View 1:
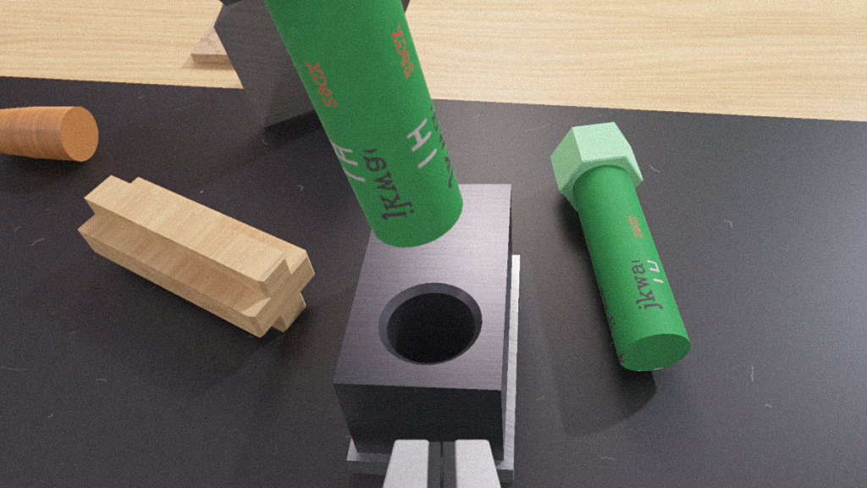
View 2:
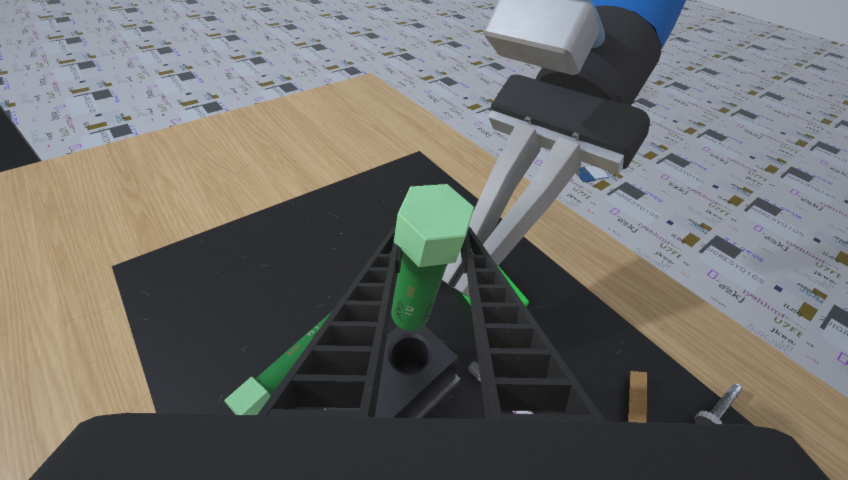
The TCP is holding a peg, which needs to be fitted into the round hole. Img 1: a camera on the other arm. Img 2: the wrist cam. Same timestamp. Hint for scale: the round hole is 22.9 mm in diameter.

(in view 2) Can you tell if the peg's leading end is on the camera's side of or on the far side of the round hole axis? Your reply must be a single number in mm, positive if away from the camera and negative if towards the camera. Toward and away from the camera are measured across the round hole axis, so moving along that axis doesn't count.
3.5
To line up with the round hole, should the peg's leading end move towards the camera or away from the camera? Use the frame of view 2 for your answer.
Towards
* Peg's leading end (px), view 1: (416, 211)
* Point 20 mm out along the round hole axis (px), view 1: (421, 268)
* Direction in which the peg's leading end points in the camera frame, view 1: [0.24, 0.65, 0.72]
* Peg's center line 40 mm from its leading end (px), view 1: (351, 44)
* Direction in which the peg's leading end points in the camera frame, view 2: [-0.14, 0.59, 0.80]
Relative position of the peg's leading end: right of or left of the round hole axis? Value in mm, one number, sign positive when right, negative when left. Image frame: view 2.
1.8
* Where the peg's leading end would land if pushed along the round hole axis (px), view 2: (412, 347)
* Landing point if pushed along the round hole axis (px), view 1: (434, 333)
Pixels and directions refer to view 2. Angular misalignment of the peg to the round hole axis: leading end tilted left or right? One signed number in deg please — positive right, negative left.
-8
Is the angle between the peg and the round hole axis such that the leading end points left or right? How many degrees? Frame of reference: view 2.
Left, 8°
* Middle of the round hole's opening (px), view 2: (409, 353)
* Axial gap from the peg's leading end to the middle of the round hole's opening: 41.1 mm
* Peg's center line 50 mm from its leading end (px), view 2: (423, 261)
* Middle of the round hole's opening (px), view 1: (430, 321)
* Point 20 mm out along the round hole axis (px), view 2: (408, 337)
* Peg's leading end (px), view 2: (410, 313)
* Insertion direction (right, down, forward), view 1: [0.09, 0.71, 0.70]
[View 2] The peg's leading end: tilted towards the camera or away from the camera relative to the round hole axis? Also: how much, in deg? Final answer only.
Away, 5°
